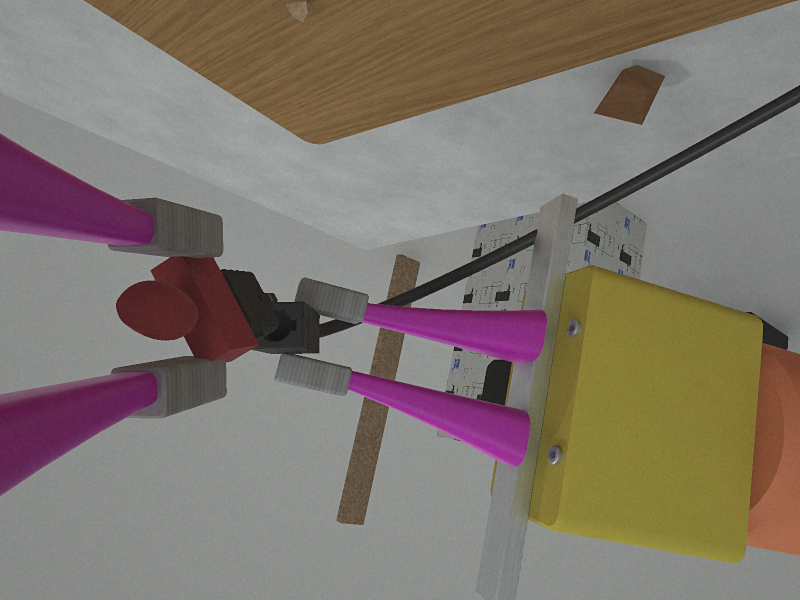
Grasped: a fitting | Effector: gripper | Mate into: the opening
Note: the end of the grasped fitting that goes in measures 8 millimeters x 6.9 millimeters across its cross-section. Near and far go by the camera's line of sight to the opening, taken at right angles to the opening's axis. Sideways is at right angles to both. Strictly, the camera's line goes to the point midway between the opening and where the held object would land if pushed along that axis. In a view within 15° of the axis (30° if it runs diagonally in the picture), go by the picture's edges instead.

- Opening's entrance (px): (275, 324)
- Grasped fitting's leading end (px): (261, 307)
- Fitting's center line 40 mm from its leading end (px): (141, 310)
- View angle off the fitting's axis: 26.0 degrees
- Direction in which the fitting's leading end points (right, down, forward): [0.21, 0.00, 0.98]
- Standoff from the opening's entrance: 8.5 mm
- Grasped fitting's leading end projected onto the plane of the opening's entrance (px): (271, 312)
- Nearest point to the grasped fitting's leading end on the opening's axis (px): (265, 320)
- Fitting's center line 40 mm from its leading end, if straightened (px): (190, 270)
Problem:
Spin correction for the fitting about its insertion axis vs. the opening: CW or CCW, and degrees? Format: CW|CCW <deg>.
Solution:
CW 28.2
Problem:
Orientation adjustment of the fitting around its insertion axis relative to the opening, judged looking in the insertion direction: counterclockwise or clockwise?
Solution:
clockwise
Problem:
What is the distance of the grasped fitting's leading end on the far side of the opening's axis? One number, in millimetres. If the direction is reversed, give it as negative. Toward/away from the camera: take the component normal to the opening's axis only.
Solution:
+2.2
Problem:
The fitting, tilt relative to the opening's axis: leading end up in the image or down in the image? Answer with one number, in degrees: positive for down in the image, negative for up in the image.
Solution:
-12.2
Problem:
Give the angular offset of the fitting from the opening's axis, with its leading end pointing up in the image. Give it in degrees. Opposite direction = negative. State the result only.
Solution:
+12.2
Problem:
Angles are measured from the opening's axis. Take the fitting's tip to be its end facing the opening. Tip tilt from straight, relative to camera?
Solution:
6.4° toward the camera.
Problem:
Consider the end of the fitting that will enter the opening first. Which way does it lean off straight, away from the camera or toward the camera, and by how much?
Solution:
Toward the camera, 6.4°
